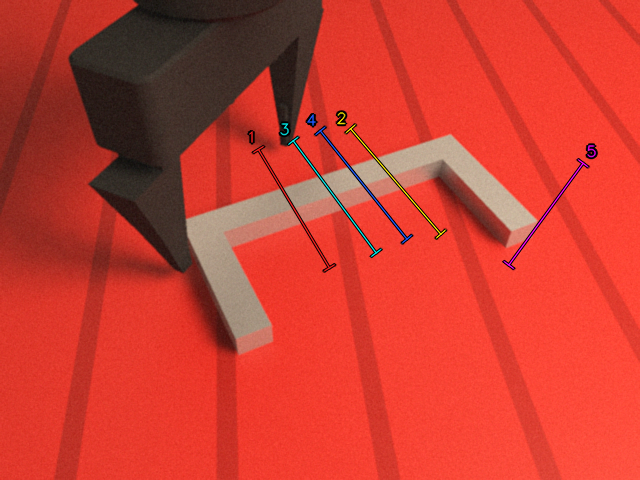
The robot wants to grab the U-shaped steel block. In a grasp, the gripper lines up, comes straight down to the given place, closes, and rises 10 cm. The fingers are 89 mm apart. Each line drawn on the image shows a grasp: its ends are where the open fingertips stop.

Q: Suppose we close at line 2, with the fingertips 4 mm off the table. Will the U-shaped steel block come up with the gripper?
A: Yes.
